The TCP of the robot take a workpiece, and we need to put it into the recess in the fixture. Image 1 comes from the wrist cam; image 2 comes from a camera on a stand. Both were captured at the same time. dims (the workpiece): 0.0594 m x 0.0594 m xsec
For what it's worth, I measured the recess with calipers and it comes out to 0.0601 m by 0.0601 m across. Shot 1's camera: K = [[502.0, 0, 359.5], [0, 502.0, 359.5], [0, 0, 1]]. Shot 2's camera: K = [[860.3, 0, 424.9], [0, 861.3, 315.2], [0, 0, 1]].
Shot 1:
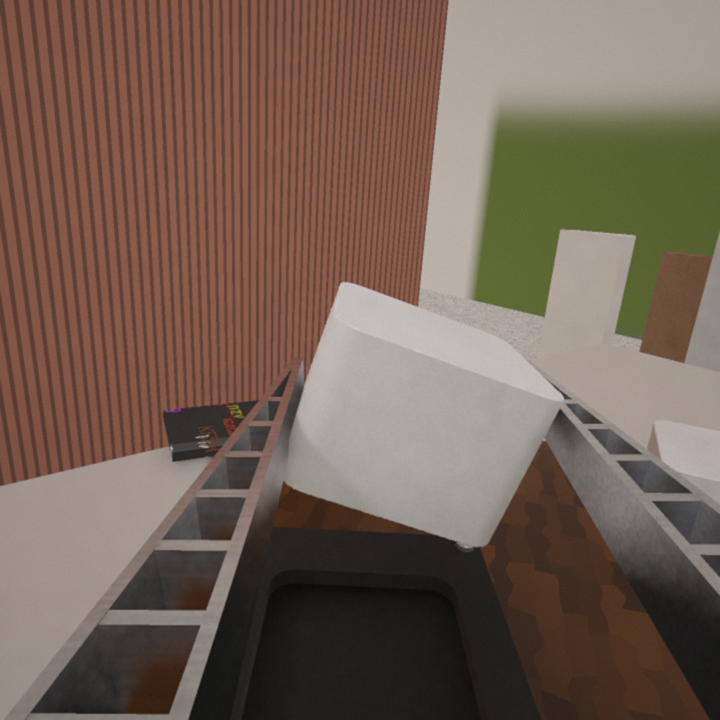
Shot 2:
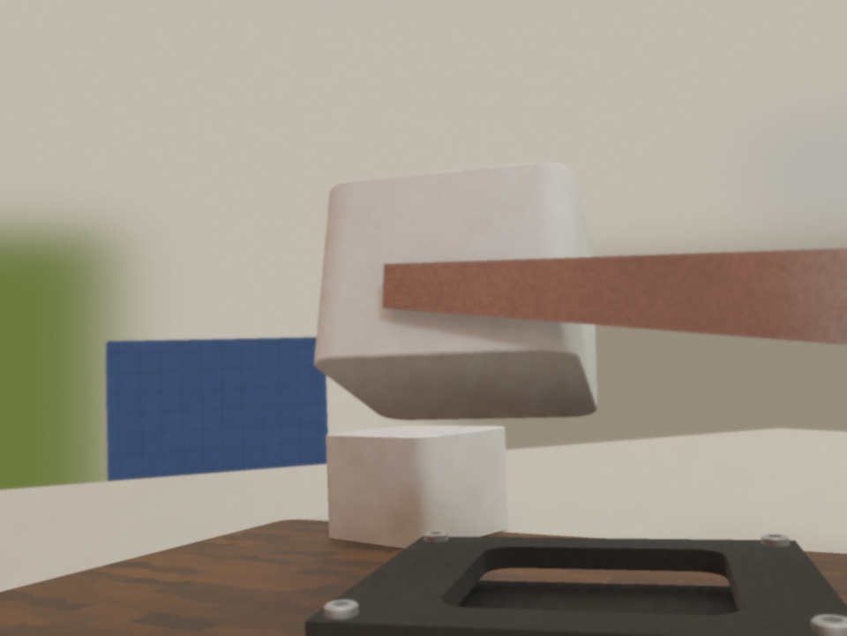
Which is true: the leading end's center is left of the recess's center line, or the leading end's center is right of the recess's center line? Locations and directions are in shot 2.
left

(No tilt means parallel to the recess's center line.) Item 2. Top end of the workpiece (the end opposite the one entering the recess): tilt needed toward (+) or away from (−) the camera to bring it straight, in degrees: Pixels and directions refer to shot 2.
16°

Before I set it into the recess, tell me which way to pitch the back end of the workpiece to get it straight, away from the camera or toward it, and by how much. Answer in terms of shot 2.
Toward the camera by 16°

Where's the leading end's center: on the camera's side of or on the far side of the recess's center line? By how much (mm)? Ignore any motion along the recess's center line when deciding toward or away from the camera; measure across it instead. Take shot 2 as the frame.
far side, 7.4 mm

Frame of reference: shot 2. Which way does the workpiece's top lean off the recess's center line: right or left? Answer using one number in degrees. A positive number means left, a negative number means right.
-3
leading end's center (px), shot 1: (381, 461)
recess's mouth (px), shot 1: (363, 649)
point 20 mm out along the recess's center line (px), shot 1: (368, 590)
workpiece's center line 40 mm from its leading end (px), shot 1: (432, 343)
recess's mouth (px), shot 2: (594, 574)
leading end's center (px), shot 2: (465, 390)
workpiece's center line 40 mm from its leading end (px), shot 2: (469, 240)
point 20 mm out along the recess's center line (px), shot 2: (589, 485)
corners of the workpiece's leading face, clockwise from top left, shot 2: (303, 359), (575, 348), (599, 416), (385, 421)
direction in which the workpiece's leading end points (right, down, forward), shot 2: [-0.04, 0.94, -0.34]
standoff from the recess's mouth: 42.4 mm
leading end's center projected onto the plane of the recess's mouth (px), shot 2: (472, 569)
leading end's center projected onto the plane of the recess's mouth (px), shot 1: (372, 575)

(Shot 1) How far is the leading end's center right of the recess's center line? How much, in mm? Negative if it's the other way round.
0.6

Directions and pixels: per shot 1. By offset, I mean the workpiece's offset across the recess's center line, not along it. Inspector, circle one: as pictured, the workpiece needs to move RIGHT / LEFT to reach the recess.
Left
